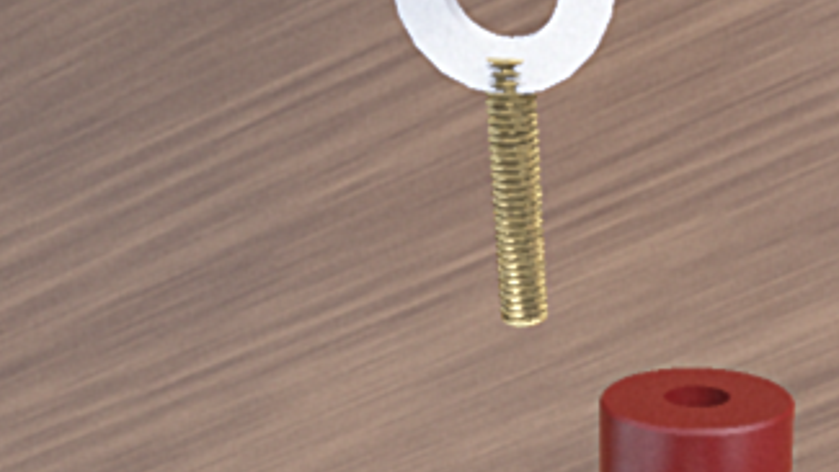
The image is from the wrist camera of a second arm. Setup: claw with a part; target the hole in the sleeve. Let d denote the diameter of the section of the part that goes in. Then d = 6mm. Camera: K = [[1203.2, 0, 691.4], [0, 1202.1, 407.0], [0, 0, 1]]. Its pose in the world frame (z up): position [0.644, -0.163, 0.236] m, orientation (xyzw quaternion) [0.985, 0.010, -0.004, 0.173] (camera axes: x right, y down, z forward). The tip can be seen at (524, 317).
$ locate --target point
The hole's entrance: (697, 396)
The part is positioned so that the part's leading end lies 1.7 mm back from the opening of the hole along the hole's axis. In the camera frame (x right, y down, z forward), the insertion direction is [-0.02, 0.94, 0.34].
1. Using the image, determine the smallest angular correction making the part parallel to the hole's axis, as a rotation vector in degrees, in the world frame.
[-9, 0, 0]
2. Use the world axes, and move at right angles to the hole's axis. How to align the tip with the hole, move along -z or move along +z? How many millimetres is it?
24 mm +z
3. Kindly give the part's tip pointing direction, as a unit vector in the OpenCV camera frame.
[-0.01, 0.88, 0.48]
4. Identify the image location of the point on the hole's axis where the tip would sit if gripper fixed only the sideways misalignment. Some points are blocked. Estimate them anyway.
(697, 381)
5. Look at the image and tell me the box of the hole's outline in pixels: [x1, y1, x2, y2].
[663, 385, 730, 407]
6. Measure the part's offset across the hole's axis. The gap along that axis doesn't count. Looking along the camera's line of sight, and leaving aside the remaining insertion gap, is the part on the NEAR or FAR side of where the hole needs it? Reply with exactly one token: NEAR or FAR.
FAR
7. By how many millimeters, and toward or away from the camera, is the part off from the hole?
25 mm away from the camera.
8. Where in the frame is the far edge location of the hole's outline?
(694, 385)
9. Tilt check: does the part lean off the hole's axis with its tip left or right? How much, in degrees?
1 degree right
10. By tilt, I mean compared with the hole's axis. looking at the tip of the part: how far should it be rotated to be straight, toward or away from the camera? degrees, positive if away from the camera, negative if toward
-9°
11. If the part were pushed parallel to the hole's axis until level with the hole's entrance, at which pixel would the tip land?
(524, 330)
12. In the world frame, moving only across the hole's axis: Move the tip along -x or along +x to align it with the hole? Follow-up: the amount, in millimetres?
22 mm +x
